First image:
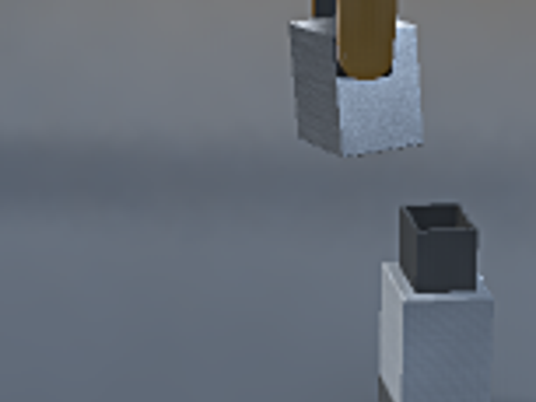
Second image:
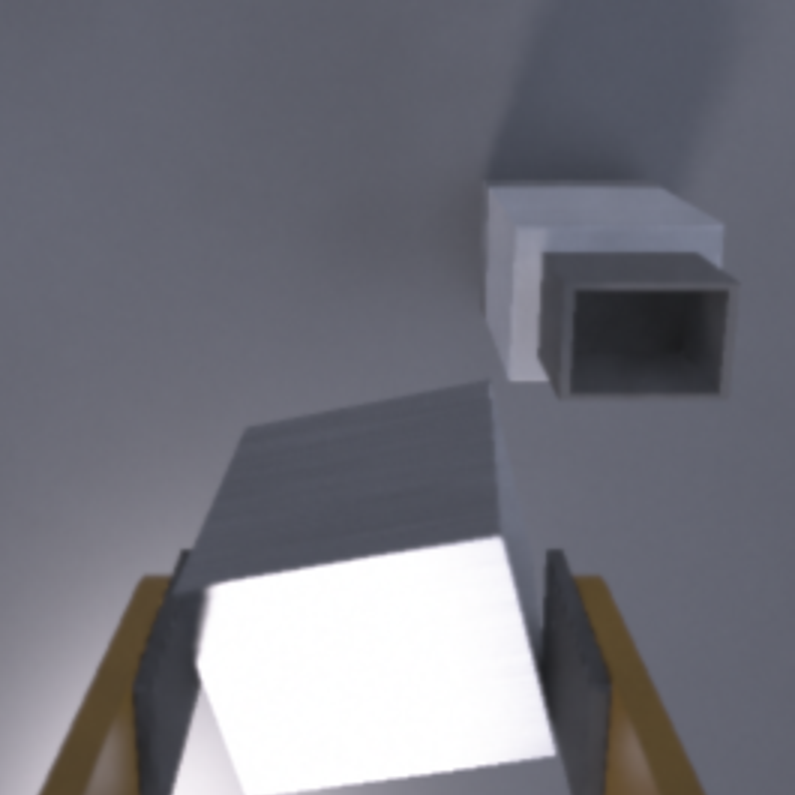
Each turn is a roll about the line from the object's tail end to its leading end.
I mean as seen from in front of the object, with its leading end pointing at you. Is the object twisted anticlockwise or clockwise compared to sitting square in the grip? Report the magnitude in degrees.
14.6° clockwise
